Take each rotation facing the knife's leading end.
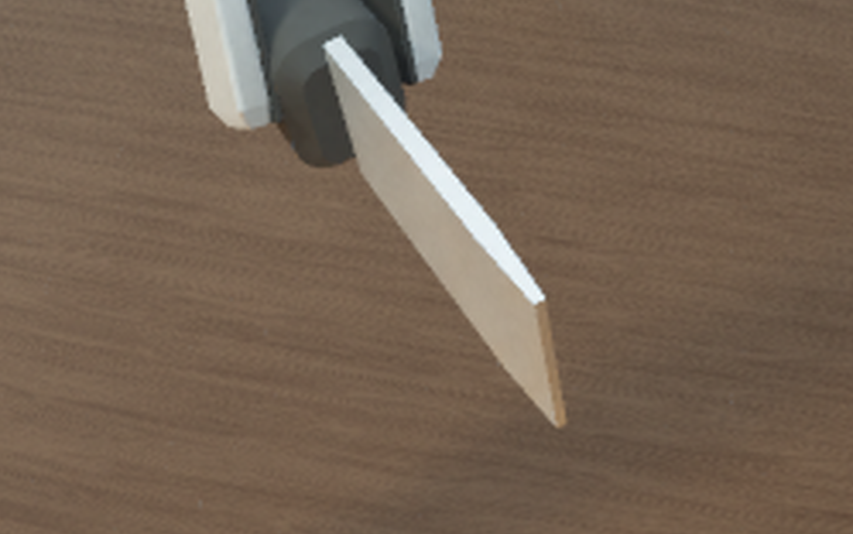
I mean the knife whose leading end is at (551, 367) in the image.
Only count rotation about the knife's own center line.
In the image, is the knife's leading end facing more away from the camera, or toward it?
Toward
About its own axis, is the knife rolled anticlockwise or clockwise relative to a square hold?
Anticlockwise
